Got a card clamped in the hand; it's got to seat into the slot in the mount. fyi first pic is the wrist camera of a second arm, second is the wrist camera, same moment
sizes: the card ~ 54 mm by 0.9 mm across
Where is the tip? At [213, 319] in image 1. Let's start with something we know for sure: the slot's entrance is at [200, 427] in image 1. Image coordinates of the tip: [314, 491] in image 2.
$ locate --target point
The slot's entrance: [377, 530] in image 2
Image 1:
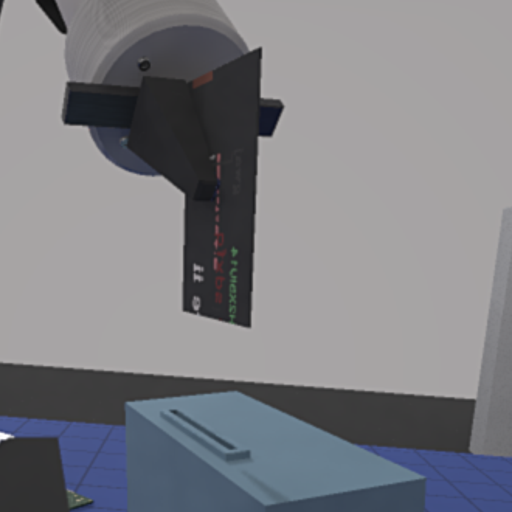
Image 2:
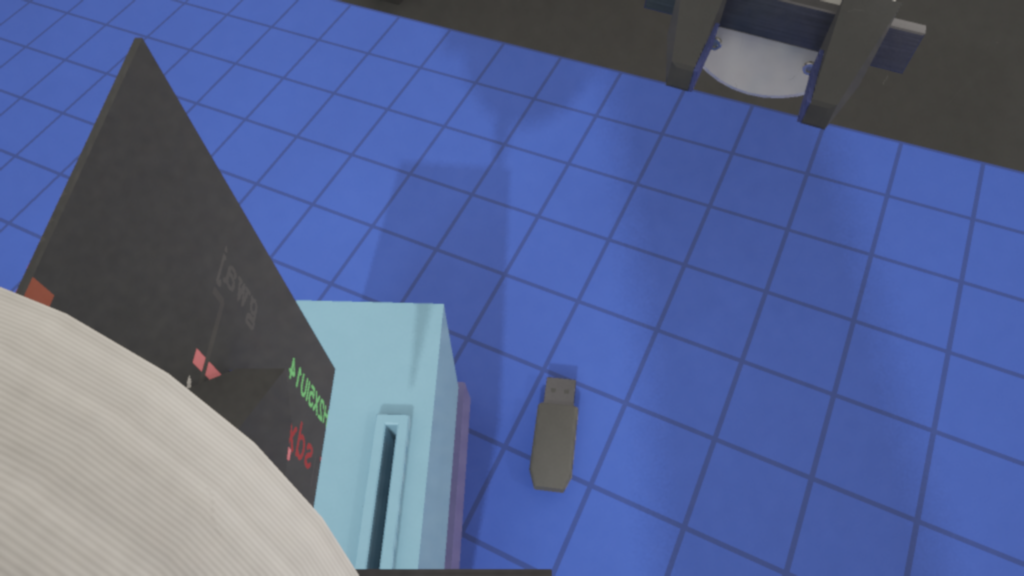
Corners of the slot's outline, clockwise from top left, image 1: [168, 410], [176, 409], [238, 448], [230, 449]
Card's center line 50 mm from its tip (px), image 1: [217, 176]
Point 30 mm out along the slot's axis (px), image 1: [200, 347]
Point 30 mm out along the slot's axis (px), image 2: [353, 499]
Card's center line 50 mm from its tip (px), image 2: [211, 389]
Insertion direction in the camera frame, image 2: [0.00, 0.52, 0.85]
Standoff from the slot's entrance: 39.7 mm
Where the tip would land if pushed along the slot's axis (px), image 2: [354, 534]
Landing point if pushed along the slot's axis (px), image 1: [212, 425]
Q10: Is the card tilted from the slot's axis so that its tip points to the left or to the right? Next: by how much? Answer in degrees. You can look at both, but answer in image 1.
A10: Left, 2°
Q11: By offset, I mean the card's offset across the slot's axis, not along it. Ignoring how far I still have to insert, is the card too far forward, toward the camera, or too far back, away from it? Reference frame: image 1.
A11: It's too far back.
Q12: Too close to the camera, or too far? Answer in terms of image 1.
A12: Too far.
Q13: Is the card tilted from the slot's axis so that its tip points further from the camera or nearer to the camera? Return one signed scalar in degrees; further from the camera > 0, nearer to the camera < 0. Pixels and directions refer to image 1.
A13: 0
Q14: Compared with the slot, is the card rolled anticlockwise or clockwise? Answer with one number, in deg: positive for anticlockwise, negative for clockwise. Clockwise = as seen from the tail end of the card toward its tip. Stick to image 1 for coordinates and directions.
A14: 2
